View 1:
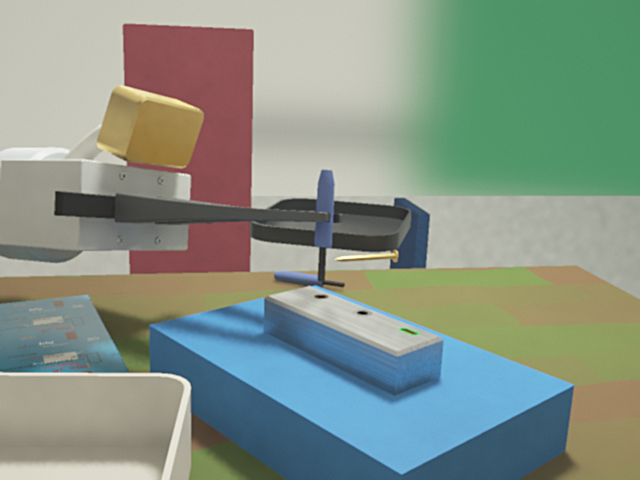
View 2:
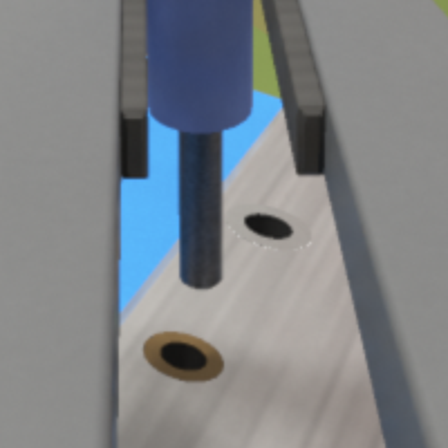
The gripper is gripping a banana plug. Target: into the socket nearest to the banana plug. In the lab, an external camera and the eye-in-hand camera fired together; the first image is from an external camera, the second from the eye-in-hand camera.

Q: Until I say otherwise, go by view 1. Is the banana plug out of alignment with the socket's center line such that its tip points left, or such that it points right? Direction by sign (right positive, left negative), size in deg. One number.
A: -1

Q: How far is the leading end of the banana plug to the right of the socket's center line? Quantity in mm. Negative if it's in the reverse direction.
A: -0.4

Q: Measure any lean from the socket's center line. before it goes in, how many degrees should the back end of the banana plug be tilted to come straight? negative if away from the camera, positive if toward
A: +13°

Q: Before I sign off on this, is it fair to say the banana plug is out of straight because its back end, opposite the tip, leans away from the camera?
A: Yes

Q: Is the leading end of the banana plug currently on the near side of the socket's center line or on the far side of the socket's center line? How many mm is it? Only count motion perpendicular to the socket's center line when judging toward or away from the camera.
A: 0.3 mm to the far side

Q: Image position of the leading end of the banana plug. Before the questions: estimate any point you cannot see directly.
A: (321, 281)

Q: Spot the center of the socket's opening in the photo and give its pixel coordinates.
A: (321, 296)

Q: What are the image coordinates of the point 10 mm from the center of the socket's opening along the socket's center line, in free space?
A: (322, 278)

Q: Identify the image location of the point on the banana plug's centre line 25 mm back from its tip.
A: (323, 233)

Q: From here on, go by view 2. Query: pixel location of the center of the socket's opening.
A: (183, 356)

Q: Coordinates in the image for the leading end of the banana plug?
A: (201, 281)

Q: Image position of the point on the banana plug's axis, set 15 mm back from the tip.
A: (200, 137)

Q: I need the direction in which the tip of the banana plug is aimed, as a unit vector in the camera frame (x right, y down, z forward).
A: [0.02, 0.94, 0.34]

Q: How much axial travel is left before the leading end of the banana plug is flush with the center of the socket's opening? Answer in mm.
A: 8.3 mm

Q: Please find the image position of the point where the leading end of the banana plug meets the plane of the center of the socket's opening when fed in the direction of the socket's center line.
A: (183, 359)

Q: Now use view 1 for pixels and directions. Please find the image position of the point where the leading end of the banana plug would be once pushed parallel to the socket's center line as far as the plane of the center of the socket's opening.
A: (320, 296)
